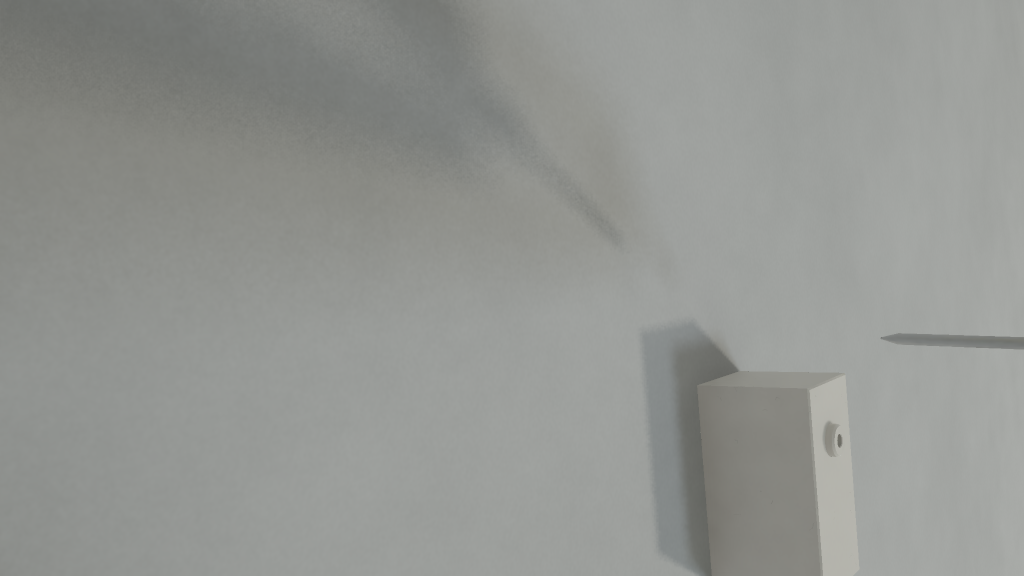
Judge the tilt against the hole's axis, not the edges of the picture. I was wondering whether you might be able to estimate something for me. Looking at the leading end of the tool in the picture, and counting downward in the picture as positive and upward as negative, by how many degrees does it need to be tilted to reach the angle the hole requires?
+3°
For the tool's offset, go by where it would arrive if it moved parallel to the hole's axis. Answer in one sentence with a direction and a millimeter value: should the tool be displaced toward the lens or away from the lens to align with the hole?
It should be displaced 5.6 mm away from the lens.
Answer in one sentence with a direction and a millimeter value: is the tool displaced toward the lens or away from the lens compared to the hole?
It is displaced 5.6 mm toward the lens.
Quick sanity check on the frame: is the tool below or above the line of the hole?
Above
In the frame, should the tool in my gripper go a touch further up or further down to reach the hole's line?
down
